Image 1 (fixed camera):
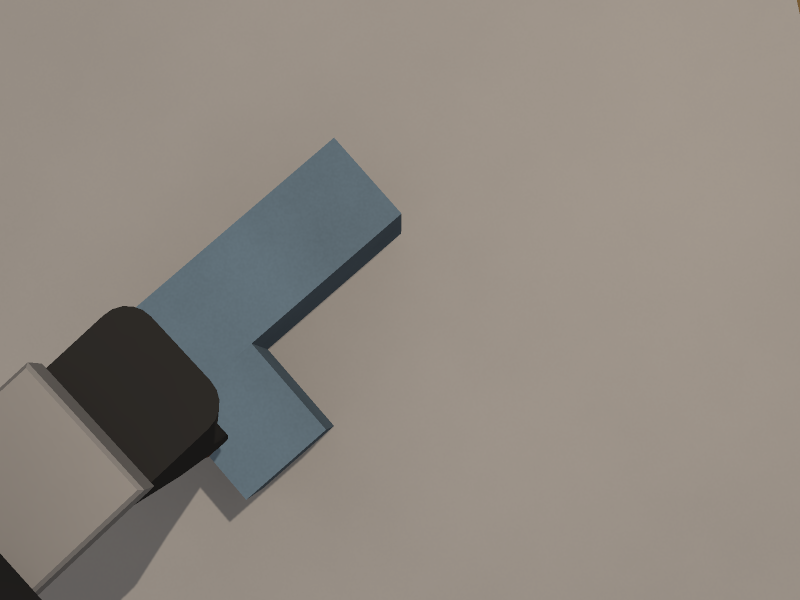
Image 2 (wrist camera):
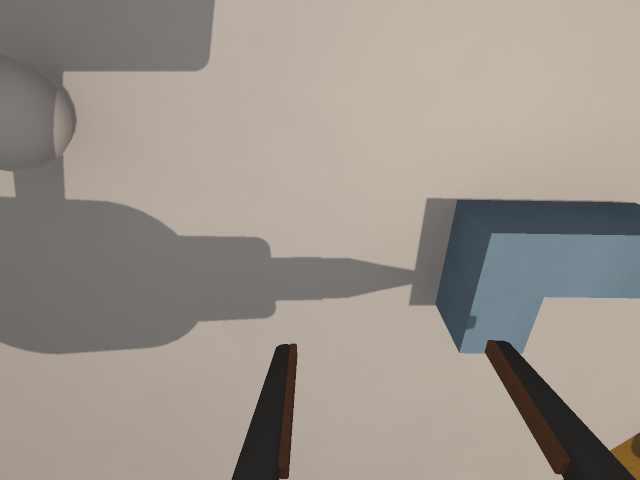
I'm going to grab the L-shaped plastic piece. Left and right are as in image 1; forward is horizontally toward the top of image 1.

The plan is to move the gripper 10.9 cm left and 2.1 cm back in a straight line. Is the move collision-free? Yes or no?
Yes
